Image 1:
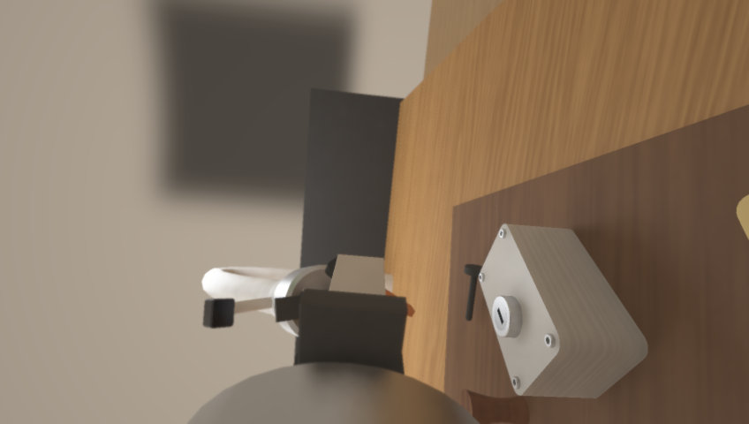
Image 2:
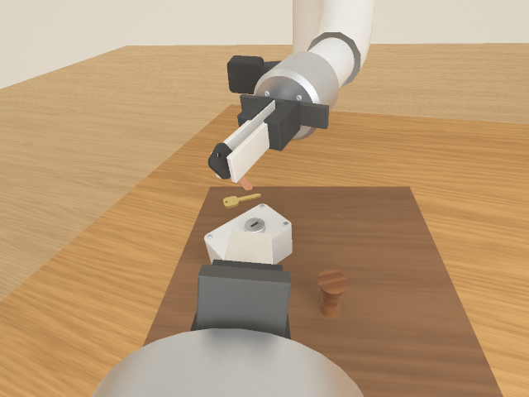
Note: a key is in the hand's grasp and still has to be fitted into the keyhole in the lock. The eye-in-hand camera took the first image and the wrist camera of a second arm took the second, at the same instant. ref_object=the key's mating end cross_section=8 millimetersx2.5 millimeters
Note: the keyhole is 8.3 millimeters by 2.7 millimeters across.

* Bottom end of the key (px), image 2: (251, 188)
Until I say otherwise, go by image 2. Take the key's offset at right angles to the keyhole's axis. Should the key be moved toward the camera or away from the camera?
away from the camera
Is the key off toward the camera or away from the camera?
toward the camera
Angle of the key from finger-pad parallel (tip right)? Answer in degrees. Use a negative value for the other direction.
21
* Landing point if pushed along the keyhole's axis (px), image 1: (498, 319)
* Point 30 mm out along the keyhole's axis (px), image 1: (441, 312)
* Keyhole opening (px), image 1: (500, 315)
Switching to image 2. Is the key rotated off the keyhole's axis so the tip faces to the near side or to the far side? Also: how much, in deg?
Far side, 7 degrees
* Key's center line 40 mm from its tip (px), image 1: (345, 269)
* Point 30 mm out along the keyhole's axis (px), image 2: (251, 199)
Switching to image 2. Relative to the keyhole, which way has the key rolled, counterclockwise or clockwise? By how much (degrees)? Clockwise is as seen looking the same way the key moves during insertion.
Hard to tell from this view: somewhere between 5 degrees counterclockwise and 37 degrees counterclockwise. I'd look again from closer, or from another side.
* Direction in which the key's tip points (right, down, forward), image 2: [0.56, 0.54, 0.63]
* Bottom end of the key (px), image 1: (413, 314)
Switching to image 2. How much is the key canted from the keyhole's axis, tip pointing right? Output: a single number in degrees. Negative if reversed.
30
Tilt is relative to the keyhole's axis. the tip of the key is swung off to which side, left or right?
right
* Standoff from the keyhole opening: 4.33 cm
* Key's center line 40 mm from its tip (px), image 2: (220, 158)
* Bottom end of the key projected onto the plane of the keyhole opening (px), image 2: (256, 225)
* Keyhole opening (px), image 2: (254, 224)
